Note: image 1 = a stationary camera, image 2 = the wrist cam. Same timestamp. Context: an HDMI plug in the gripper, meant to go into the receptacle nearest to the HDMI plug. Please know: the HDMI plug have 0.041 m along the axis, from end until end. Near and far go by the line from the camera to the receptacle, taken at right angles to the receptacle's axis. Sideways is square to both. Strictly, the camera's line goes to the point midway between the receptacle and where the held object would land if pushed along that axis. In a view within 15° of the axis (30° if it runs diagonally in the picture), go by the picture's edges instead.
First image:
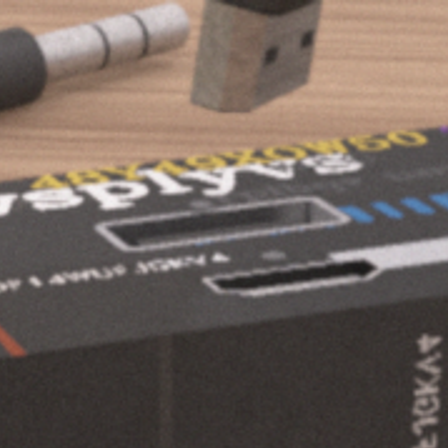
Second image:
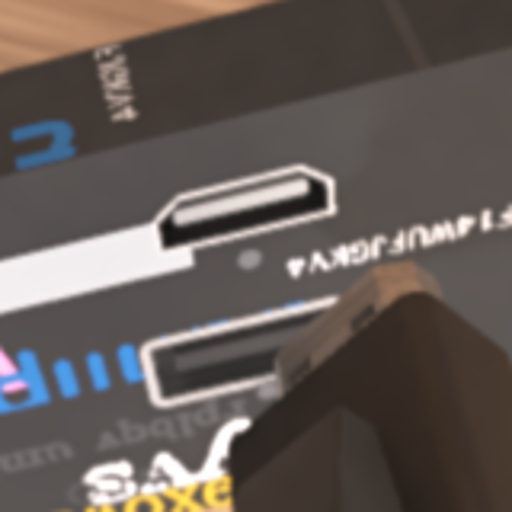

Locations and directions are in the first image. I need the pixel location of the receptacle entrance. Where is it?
[298, 277]
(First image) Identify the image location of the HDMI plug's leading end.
[255, 92]
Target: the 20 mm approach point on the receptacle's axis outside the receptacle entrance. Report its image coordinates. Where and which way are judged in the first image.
[303, 39]
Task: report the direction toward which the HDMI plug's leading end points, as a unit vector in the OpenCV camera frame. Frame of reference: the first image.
[-0.09, 0.85, 0.51]
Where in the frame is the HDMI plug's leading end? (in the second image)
[344, 324]
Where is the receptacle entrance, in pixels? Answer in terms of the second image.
[242, 208]
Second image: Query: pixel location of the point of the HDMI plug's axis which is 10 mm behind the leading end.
[363, 412]
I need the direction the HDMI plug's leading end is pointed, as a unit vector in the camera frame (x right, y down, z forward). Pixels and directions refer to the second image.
[-0.01, -0.73, 0.68]
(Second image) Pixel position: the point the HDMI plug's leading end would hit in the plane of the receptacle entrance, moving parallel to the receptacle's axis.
[294, 186]
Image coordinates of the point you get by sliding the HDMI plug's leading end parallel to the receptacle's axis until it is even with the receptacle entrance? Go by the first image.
[253, 287]
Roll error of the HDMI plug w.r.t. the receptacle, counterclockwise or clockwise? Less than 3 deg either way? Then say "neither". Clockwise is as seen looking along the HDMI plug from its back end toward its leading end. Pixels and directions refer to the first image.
counterclockwise
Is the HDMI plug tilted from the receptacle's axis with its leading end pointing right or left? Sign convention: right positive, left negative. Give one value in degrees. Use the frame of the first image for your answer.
-8.5
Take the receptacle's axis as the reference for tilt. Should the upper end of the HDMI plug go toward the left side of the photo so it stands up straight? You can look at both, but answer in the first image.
Yes
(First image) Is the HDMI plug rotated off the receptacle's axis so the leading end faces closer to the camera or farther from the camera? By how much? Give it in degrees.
farther, 4.1 deg
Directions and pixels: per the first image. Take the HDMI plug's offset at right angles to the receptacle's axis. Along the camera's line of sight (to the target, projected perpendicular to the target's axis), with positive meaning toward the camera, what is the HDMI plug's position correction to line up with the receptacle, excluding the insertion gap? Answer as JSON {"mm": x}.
{"mm": -2.5}
